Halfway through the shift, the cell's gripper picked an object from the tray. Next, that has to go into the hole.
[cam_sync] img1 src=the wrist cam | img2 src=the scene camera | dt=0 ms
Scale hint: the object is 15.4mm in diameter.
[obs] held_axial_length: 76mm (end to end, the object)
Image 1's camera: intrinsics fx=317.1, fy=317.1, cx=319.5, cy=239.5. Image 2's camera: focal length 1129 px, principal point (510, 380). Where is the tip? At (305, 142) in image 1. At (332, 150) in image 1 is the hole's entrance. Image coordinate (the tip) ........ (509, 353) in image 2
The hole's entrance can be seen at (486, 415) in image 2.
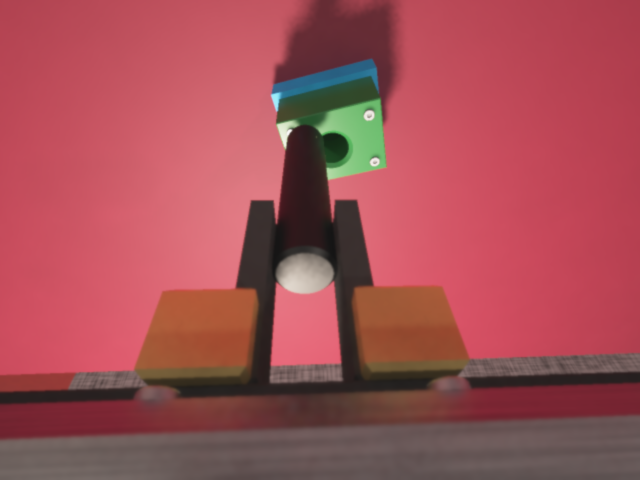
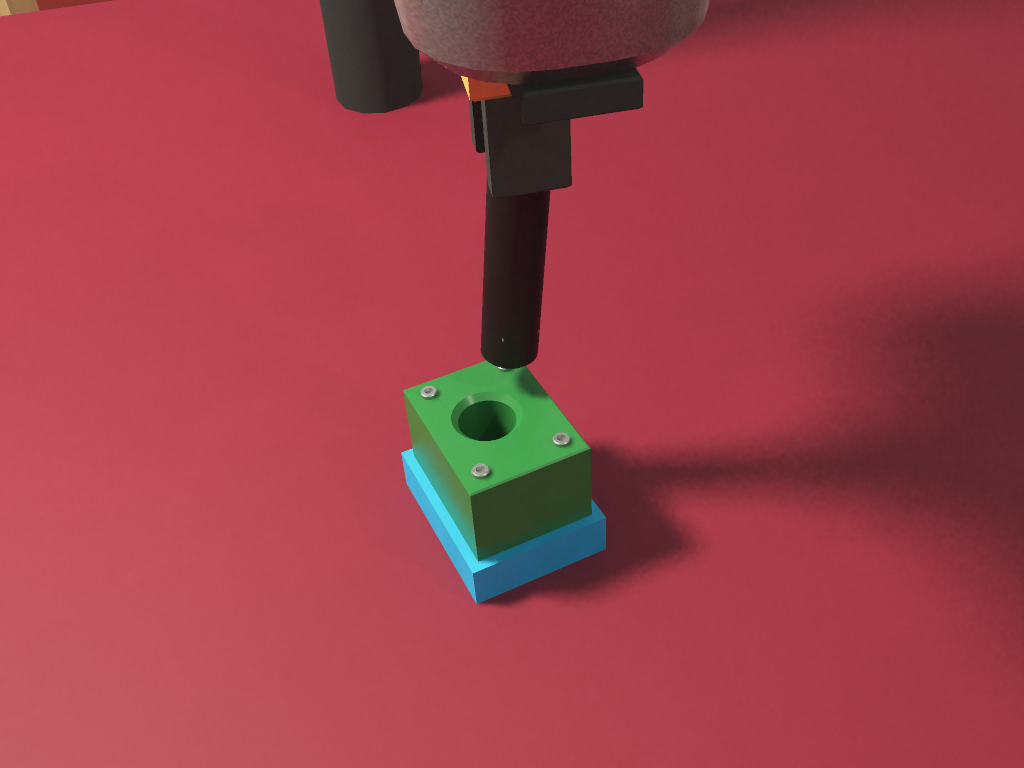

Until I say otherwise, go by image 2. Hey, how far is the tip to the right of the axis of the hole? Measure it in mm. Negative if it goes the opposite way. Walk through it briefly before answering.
Tip at (509, 353), hole at (486, 415)
Gap along the axis ≈ 9.4 mm
Pushed straight in, it lands at (511, 379)
Its miss has a component of 27.5 px to the right
Scale that way ≈ 3.71 px/mm
Offset = 27.5 / 3.71 = 7.4 mm
=> +7.4

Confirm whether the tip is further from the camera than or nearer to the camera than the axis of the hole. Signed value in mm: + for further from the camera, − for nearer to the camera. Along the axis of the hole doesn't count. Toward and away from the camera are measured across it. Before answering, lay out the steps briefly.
Image 2: tip at (509, 353), hole at (486, 415)
Image 1: tip at (305, 142), hole at (332, 150)
Let g be the gap along the axis, d the offset away from image 2's camera, and s the offset to the right in image 2
s ≈ 7.4 mm
In image 2 it looks 16.0 mm out along the axis: 0.73 g + 0.68 d - 0.01 s = 16.0
In image 1 it looks -10.7 mm across the axis (right is positive): -0.95 d + 0.3 s = -10.7
Solving: g = 9.4 mm, d = 13.6 mm
=> +13.6
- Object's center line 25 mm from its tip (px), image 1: (305, 170)
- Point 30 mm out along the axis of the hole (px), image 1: (337, 190)
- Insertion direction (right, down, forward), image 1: [-0.04, -0.72, 0.70]
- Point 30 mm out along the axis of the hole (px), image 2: (478, 327)
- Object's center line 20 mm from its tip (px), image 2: (512, 292)
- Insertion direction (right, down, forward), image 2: [0.06, 0.75, 0.66]
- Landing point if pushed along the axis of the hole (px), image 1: (304, 131)
